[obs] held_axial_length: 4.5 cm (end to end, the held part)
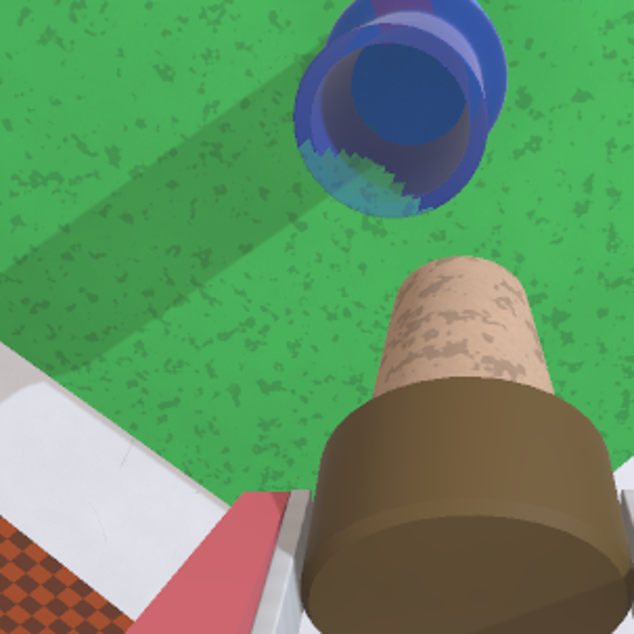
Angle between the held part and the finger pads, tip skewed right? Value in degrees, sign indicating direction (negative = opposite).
0
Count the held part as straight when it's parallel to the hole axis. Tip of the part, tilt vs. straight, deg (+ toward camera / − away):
16°
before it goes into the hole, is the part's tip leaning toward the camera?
yes
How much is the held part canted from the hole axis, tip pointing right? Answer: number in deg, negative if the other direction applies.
-4
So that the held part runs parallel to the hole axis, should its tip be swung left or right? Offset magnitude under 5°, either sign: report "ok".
ok
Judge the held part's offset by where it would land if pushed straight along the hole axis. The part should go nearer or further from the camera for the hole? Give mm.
Nearer, 22.1 mm.
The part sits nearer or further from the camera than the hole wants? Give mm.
Further, 22.1 mm.
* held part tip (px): [461, 309]
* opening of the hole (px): [390, 125]
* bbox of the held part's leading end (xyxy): [394, 256, 527, 357]
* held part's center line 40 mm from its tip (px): [466, 564]
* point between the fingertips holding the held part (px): [465, 518]
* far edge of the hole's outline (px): [379, 201]
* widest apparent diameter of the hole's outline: 161 px
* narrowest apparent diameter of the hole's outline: 156 px
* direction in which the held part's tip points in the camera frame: [0.00, -0.59, 0.80]
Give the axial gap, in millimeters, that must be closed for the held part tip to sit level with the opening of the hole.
Unclear when looking along the axis: roughly 8 to 21 mm. A look from the side would settle it.
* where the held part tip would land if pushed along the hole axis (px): [461, 274]
